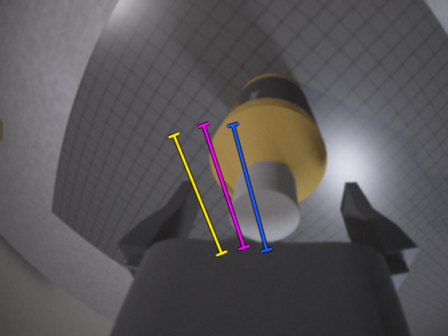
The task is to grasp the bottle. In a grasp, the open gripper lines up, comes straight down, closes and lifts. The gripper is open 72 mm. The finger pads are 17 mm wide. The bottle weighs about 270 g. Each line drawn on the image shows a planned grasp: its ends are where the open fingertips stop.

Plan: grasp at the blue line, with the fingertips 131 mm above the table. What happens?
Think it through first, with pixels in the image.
Open fingertips: [232, 125] and [266, 250]
Way in: clear.
The fingers overlap it by 15 mm from their tips.
Width at the pads: 27 mm
Once gripped, the pads press on it head-on.
Weight: about 270 g
Center of mass: [270, 133], 7 mm horizontally from the middle of where it's gripped
The pads can hold that.
Answer: It's held firmly, and lifts cleanly.
